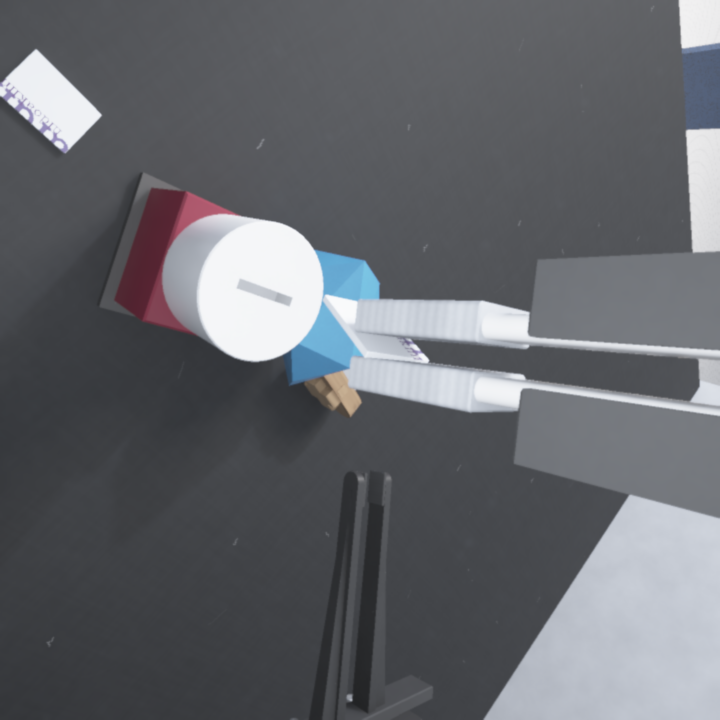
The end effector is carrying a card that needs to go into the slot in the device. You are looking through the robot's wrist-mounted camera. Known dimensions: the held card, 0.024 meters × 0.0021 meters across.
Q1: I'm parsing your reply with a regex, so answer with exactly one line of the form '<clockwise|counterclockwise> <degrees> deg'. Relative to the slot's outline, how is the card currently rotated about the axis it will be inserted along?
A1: counterclockwise 9 deg
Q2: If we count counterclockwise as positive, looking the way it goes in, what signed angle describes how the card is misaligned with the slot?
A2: 9°
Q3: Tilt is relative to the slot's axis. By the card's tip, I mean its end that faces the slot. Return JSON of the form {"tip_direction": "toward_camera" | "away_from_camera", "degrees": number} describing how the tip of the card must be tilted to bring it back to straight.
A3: {"tip_direction": "toward_camera", "degrees": 3}
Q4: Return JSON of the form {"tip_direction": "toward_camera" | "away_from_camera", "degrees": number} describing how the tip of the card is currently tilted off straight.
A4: {"tip_direction": "away_from_camera", "degrees": 3}
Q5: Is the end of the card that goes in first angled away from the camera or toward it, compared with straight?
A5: away
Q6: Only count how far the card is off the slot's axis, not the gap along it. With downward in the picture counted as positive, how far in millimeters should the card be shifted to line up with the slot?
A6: +7.1 mm
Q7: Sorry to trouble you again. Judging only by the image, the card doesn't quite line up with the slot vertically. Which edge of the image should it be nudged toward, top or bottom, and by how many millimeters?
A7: Bottom, 7.1 mm
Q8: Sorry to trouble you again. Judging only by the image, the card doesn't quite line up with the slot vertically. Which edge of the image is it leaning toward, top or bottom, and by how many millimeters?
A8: Top, 7.1 mm
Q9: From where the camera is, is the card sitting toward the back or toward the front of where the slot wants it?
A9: back
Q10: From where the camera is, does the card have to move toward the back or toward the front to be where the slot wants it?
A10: front
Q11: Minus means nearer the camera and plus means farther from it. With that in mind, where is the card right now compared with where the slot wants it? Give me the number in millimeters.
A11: +5.1 mm
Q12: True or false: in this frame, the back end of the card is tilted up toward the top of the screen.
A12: False
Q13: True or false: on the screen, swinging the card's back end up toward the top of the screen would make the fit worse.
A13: False
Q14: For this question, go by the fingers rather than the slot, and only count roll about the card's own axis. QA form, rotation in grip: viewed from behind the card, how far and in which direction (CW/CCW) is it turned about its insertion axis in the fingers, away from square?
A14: 3° CW
